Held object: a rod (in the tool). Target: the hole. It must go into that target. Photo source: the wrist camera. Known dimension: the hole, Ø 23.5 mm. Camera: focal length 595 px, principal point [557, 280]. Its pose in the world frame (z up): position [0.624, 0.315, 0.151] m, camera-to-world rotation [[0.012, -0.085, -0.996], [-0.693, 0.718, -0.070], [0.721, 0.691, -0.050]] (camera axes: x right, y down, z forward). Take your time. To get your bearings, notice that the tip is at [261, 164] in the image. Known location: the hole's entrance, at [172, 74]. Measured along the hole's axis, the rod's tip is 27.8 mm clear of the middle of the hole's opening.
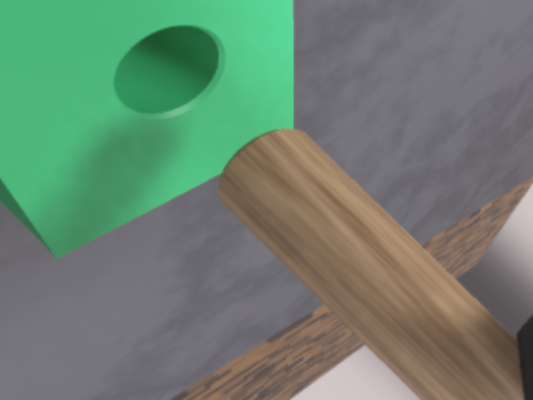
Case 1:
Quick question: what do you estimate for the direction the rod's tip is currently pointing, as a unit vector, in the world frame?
[0.00, 0.00, -1.00]

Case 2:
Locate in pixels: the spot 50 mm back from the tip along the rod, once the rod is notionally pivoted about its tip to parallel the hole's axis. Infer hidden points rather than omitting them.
[423, 323]

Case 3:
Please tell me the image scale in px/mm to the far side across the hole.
3.4

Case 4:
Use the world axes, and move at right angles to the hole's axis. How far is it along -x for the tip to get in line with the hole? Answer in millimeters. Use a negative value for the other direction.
-1

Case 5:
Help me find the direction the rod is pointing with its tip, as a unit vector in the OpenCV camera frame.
[-0.72, -0.69, 0.05]

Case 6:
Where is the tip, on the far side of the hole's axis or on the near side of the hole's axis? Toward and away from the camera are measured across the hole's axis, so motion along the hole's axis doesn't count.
far side

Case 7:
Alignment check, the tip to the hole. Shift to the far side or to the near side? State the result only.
near side

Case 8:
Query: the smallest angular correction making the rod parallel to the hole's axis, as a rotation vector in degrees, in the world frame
[0, 0, 0]

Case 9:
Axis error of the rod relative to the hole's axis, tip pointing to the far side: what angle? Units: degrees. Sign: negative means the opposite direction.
0

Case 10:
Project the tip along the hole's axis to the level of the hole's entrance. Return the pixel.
[173, 78]

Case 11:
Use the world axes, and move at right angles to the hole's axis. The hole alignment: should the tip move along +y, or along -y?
-y

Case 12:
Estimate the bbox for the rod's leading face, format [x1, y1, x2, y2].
[219, 129, 299, 198]

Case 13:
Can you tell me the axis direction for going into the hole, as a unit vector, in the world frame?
[0.00, 0.00, -1.00]

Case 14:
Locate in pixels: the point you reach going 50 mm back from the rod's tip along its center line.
[423, 323]
